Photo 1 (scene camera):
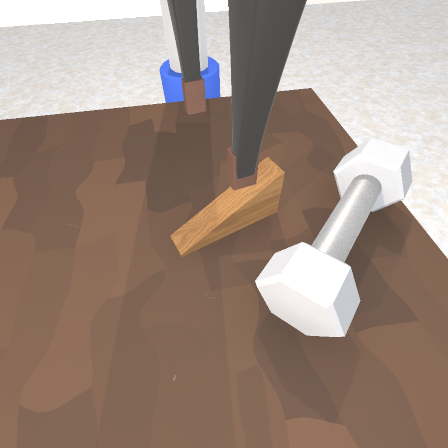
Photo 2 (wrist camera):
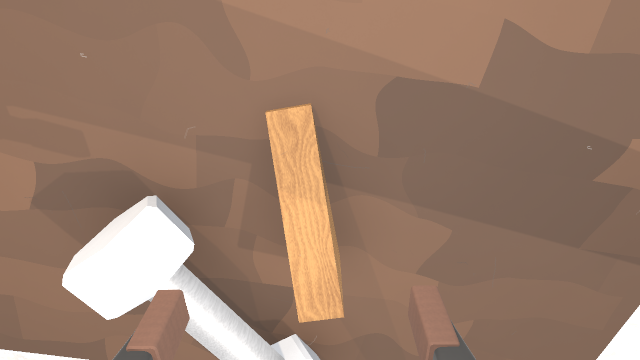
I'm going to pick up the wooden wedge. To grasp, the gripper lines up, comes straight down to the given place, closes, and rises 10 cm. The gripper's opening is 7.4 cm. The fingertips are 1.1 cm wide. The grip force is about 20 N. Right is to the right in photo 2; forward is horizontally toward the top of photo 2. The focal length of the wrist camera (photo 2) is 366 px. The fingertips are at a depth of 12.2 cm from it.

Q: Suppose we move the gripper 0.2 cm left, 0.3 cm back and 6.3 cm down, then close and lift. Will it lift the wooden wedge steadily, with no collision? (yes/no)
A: yes

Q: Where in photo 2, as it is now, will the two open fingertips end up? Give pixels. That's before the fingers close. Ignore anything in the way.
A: (225, 210) and (376, 207)

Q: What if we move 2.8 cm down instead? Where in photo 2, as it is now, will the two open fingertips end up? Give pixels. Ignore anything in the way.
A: (209, 251) and (394, 248)
